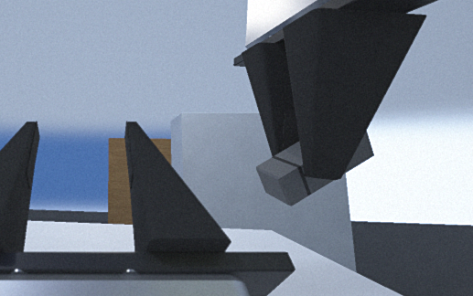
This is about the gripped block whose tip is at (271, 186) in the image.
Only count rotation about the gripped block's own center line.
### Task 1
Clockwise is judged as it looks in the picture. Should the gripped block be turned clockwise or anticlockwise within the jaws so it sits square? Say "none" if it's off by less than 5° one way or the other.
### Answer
Anticlockwise
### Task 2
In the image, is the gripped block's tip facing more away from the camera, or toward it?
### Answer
Toward
